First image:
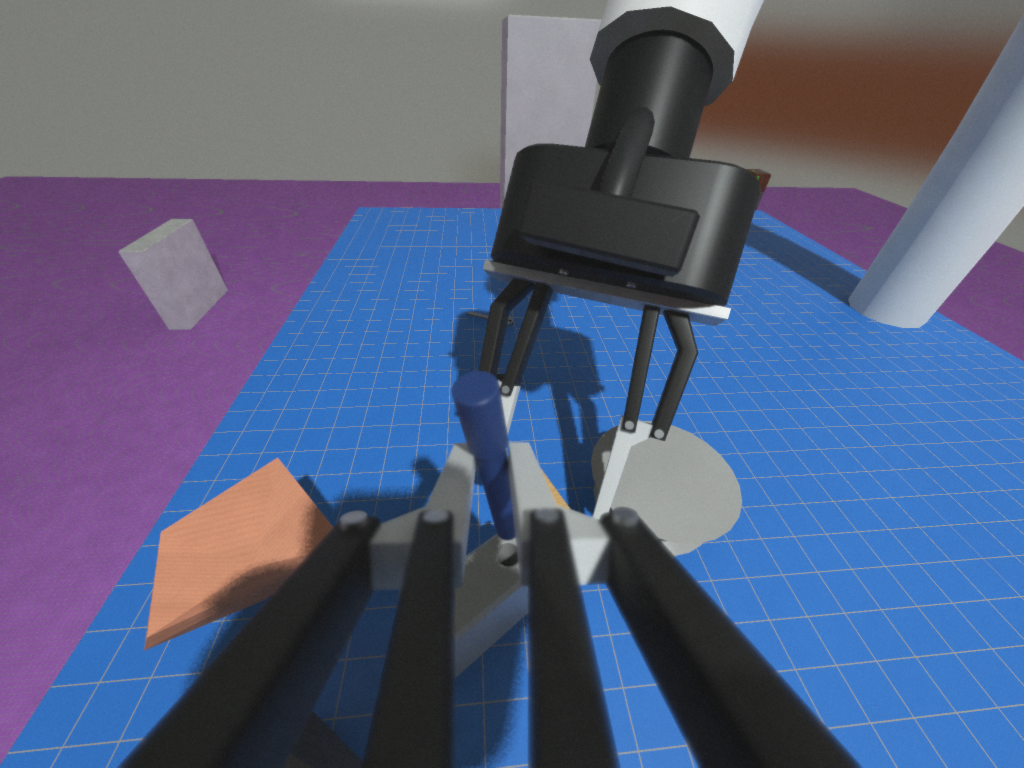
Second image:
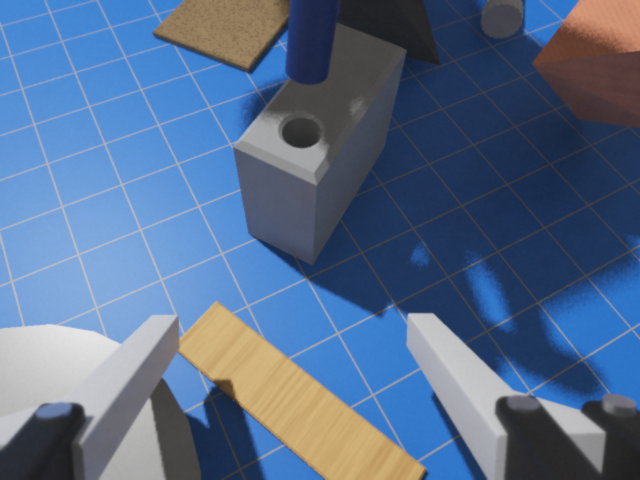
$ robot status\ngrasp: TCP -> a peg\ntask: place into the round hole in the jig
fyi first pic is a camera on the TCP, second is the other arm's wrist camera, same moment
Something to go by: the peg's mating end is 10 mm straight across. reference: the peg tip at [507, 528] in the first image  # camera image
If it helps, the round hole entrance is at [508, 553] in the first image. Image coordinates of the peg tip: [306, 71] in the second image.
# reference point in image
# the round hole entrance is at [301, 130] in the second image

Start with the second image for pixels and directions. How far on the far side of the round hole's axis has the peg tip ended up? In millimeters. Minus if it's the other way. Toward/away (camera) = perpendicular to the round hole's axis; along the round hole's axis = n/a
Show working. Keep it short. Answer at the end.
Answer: The second image: tip at [306, 71], round hole at [301, 130]
The first image: tip at [507, 528], round hole at [508, 553]
Let g be the gap along the axis, d the offset away from the second image's camera, and s the offset to the right in the second image
s ≈ 1.0 mm
In the second image it looks 13.2 mm out along the axis: 0.66 g + 0.75 d = 13.2
In the first image it looks 9.4 mm out along the axis: 0.42 g - 0.85 d + 0.3 s = 9.4
Solving: g = 20.6 mm, d = -0.5 mm
So: -0.5

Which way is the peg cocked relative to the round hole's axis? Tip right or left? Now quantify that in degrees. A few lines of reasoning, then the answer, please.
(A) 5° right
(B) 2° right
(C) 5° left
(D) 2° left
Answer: Tip at [306, 71]
10 mm back along its center line: [311, 30]
If it were straight, that would be at [307, 33]
The difference has a component of 4.1 px right
At about 4.73 px/mm, that's 4.1 / 4.73 = 0.9 mm
Its top leans asin(0.9 / 10) = 5° that way, so its tip points left
So: C

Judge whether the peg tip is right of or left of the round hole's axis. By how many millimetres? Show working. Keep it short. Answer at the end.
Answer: Tip at [306, 71], round hole at [301, 130]
Gap along the axis ≈ 20.5 mm
Pushed straight in, it lands at [305, 131]
Its miss has a component of 3.9 px right
Scale that way ≈ 3.77 px/mm
Offset = 3.9 / 3.77 = 1.0 mm
So: right, 1.0 mm

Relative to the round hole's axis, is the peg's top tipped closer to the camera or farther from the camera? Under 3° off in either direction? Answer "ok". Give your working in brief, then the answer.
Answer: Tip at [306, 71]
10 mm back along its center line: [311, 30]
If it were straight, that would be at [307, 33]
The difference has a component of 3.8 px farther from the camera
At about 3.16 px/mm, that's 3.8 / 3.16 = 1.2 mm
Its top leans asin(1.2 / 10) = 7° that way, so its tip points closer to the camera
So: farther
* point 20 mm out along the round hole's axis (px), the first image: [509, 531]
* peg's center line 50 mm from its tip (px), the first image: [492, 461]
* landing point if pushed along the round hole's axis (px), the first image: [506, 551]
